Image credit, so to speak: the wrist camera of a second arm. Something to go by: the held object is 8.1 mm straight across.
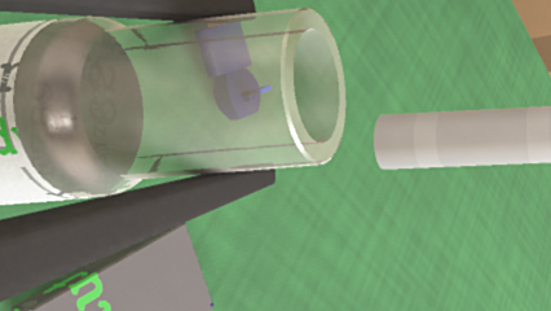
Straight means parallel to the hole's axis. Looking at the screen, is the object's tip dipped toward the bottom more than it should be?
No

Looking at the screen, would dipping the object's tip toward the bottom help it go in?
Yes

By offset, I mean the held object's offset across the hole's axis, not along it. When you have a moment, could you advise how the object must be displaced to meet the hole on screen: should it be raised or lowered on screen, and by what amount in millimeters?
Raised, 9.4 mm

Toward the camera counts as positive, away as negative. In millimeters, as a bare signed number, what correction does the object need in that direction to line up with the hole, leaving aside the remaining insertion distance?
-5.3

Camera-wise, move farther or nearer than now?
Farther

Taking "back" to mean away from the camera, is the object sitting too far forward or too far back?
too far forward
